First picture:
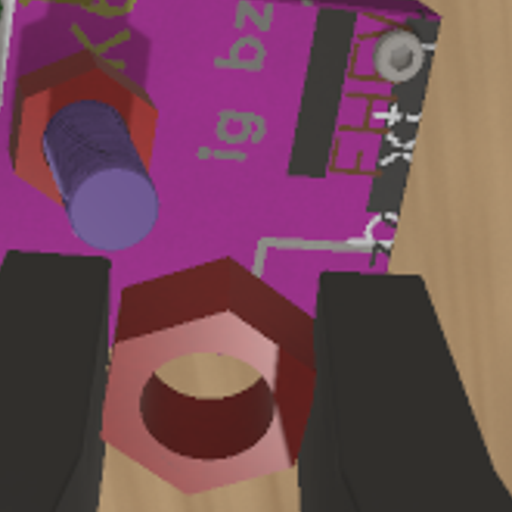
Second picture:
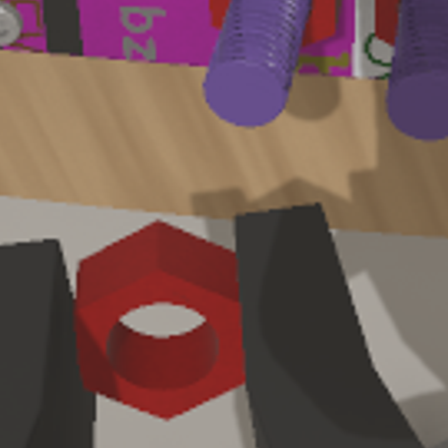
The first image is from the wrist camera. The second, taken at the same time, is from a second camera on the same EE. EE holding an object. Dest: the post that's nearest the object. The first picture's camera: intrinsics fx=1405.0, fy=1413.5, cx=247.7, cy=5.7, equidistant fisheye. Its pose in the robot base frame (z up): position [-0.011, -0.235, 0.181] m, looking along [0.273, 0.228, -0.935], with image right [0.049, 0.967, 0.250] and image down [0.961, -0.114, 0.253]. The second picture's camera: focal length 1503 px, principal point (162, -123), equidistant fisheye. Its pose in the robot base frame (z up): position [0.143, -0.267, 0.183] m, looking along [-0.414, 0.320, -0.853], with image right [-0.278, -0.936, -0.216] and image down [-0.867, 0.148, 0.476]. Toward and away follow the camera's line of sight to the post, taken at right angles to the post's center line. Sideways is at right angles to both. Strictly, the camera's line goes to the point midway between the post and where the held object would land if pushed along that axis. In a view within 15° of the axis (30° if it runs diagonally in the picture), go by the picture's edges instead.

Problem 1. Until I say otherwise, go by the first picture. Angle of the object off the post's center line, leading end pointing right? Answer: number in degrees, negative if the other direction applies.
15
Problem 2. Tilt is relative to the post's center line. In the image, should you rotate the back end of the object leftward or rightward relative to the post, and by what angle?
Rightward, 15°
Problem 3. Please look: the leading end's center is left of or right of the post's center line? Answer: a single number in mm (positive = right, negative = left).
2.7
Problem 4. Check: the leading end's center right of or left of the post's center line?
Right
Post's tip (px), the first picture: (114, 209)
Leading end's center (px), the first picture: (208, 347)
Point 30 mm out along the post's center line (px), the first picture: (172, 346)
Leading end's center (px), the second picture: (162, 294)
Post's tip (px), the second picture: (244, 95)
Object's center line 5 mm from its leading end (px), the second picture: (162, 325)
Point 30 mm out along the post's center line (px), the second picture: (191, 274)
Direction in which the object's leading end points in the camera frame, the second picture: [0.00, -0.36, 0.93]
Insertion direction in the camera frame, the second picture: [0.22, -0.48, 0.85]
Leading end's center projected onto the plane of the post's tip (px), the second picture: (222, 101)
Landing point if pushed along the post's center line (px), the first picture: (139, 201)
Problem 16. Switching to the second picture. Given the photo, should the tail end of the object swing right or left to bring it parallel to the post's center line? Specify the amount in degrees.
10° left
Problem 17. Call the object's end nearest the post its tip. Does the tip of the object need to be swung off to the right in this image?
Yes.
